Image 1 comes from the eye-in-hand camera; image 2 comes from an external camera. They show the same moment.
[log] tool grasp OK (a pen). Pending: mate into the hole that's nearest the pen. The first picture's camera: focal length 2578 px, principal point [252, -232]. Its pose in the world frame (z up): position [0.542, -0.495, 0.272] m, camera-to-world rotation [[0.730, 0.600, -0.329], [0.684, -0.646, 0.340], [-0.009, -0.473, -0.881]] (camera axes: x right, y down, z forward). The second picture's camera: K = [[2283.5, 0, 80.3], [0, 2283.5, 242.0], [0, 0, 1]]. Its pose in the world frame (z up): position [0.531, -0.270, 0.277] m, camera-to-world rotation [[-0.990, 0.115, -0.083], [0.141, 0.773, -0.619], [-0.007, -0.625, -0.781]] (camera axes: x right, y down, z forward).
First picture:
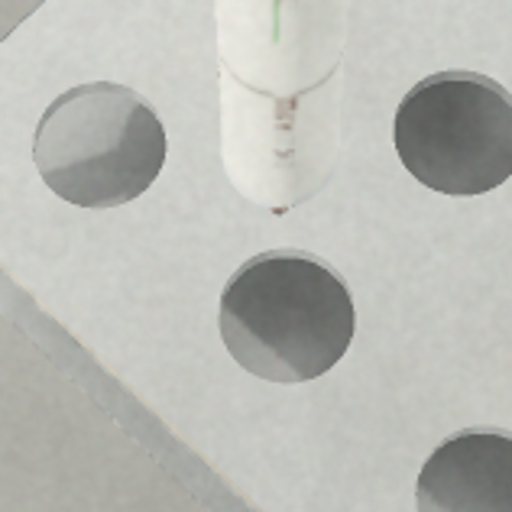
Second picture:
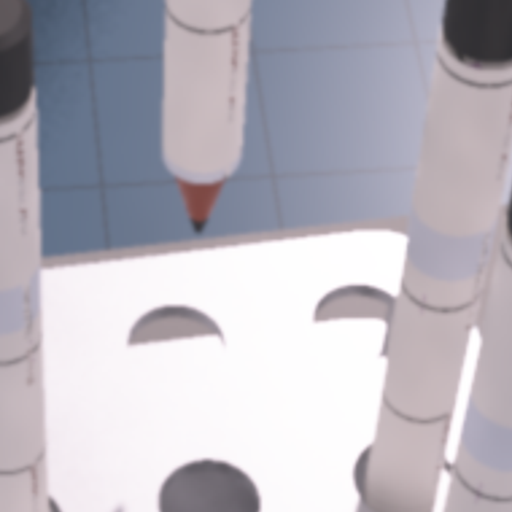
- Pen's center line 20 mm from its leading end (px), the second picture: [203, 122]
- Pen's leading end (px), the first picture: [279, 210]
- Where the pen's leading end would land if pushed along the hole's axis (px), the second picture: [192, 347]
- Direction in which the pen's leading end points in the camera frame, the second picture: [0.01, 0.62, 0.78]
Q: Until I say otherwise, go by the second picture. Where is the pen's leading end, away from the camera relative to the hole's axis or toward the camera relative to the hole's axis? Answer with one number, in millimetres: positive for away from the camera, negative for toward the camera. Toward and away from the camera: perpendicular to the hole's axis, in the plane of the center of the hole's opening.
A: -0.6
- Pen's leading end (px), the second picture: [198, 230]
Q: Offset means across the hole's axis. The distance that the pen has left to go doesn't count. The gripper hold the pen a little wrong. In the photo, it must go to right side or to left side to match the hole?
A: Left side
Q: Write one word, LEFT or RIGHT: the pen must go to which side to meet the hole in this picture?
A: LEFT
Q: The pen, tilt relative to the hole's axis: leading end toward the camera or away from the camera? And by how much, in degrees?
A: 0°
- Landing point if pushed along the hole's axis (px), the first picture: [279, 293]
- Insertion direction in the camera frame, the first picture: [0.01, 0.47, 0.88]
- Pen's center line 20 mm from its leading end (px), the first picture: [280, 129]
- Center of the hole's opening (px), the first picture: [287, 314]
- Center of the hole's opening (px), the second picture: [176, 343]
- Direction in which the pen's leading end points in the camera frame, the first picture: [0.01, 0.47, 0.88]
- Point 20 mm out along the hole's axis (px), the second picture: [180, 248]
